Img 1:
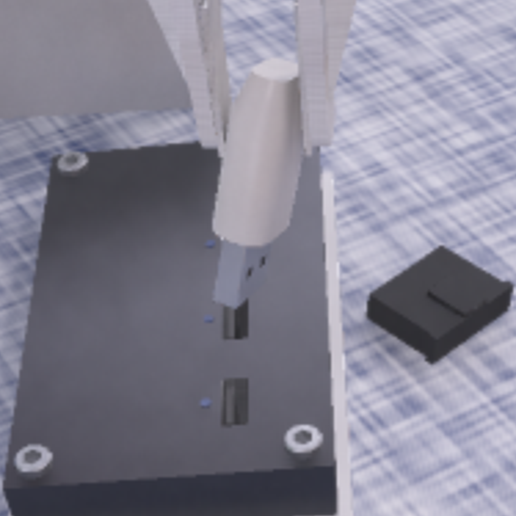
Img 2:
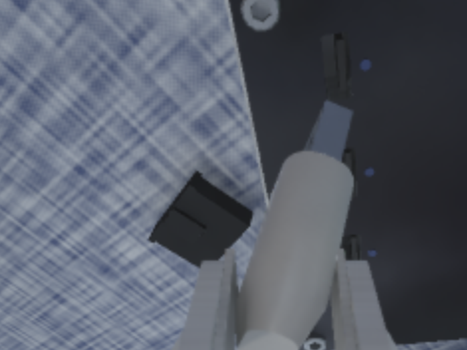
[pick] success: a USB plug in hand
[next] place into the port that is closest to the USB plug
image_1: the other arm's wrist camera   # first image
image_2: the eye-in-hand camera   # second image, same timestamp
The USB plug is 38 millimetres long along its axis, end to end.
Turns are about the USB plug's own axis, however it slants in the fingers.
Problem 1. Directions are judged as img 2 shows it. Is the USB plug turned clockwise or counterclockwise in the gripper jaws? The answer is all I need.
Clockwise

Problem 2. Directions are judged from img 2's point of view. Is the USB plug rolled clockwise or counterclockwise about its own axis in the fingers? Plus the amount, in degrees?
Clockwise, 16°

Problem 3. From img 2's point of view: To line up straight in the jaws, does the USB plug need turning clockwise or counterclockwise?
Counterclockwise

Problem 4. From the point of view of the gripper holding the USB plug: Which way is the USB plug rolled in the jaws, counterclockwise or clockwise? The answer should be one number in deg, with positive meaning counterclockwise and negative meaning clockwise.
-16
